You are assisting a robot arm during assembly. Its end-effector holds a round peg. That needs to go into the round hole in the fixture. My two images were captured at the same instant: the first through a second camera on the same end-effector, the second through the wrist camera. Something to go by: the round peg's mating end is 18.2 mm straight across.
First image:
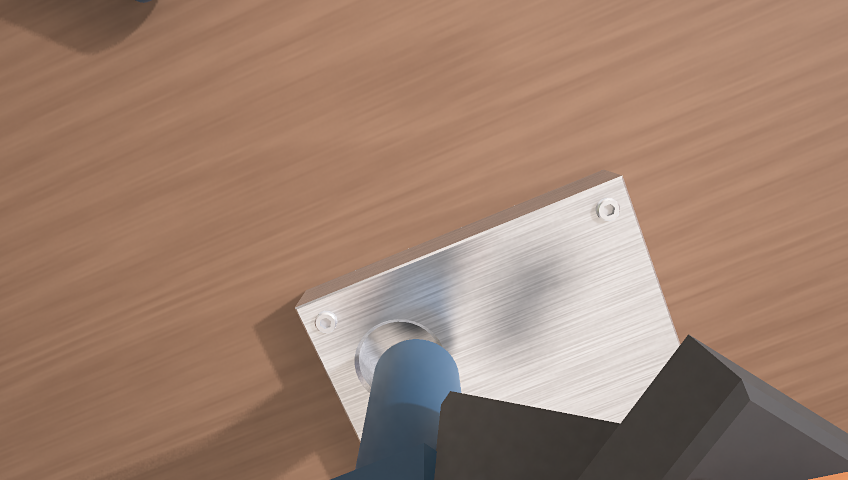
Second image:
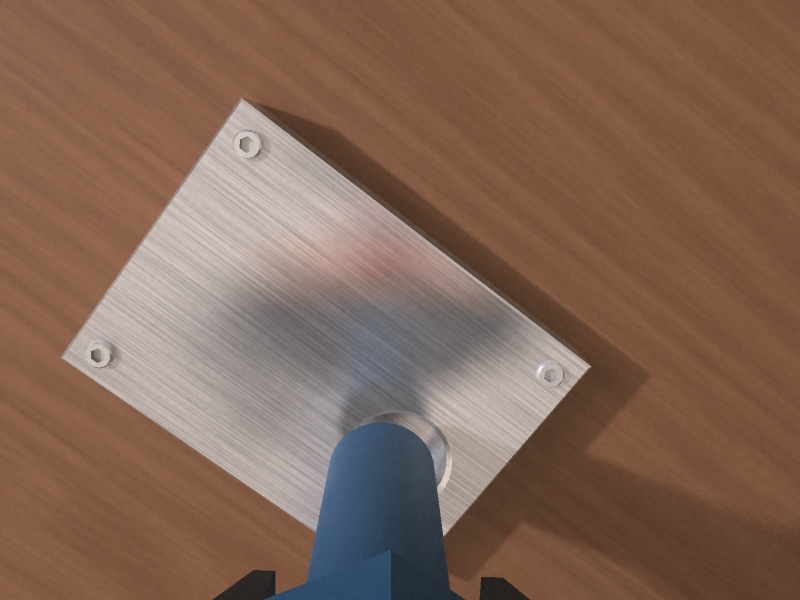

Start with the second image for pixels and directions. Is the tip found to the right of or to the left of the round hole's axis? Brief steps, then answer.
Tip at (381, 467), round hole at (396, 462)
Gap along the axis ≈ 8.2 mm
Pushed straight in, it lands at (382, 447)
Its miss has a component of 13.9 px to the left
Scale that way ≈ 5.37 px/mm
Offset = 13.9 / 5.37 = 2.6 mm
Answer: left

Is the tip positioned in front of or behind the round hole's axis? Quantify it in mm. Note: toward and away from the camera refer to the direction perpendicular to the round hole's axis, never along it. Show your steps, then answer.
The second image: tip at (381, 467), round hole at (396, 462)
The first image: tip at (416, 375), round hole at (400, 362)
Let g be the gap along the axis, d the offset away from the second image's camera, and s the offset to the right in the second image
s ≈ -2.6 mm
In the second image it looks 0.7 mm out along the axis: 0.42 g + 0.91 d + 0.02 s = 0.7
In the first image it looks 2.4 mm out along the axis: 0.41 g - 0.38 d + 0.83 s = 2.4
Solving: g = 8.3 mm, d = -3.0 mm
Answer: in front, 3.0 mm

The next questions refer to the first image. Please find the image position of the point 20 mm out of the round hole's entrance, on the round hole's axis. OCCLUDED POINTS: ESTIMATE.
(395, 405)

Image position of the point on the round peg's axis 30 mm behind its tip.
(414, 455)

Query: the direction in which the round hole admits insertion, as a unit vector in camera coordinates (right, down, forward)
[0.00, -0.21, 0.98]

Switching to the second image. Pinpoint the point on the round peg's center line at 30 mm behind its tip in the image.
(378, 565)

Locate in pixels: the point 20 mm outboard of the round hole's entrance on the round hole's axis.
(396, 517)

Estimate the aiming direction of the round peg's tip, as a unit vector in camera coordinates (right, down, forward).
[0.00, -0.21, 0.98]

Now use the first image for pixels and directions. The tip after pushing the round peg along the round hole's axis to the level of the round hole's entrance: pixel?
(417, 359)
